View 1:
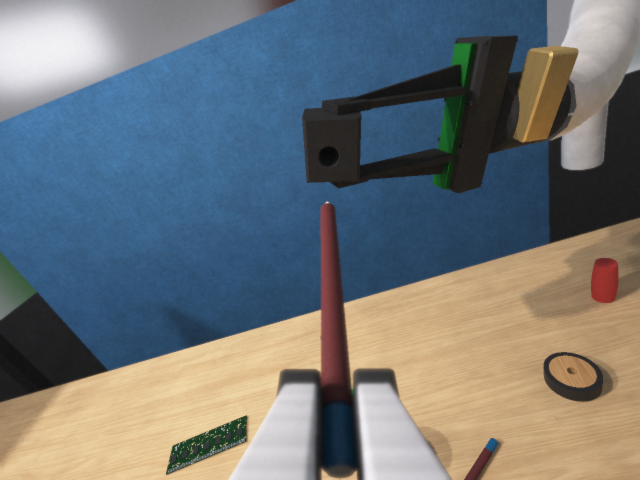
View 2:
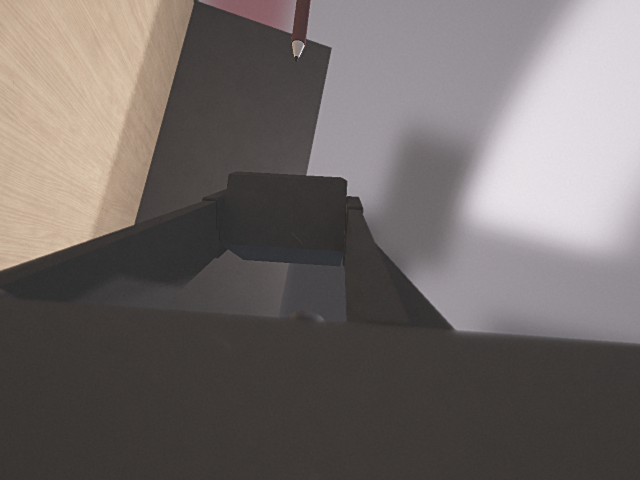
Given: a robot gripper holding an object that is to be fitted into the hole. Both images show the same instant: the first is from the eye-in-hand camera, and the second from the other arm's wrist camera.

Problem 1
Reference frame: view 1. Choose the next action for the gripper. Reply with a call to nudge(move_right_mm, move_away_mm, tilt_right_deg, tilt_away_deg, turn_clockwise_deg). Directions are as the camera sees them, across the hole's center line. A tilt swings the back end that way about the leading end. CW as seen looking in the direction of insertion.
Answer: nudge(0.7, -1.1, -1, 2, 0)
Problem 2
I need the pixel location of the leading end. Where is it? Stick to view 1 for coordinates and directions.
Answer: (327, 201)
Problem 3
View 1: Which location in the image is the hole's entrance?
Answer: (328, 157)
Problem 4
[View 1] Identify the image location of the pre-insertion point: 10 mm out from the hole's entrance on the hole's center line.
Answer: (328, 161)
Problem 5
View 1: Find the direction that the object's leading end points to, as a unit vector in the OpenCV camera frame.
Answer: [0.00, -0.52, 0.85]
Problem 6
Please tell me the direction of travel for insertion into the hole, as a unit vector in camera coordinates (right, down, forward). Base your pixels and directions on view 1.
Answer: [0.02, -0.55, 0.84]
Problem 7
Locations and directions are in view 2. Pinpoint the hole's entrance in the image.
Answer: (285, 191)
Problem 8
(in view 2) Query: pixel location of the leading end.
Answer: (296, 61)
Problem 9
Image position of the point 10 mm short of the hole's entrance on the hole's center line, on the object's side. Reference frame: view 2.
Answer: (287, 170)
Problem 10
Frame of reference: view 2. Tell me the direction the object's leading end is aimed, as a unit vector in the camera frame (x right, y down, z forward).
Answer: [-0.10, 0.98, -0.19]
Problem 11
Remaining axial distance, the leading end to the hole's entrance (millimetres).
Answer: 67.9 mm
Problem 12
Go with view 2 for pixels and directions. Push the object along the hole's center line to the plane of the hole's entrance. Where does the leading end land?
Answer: (283, 191)
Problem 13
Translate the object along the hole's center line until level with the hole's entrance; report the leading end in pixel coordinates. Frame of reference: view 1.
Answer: (327, 158)
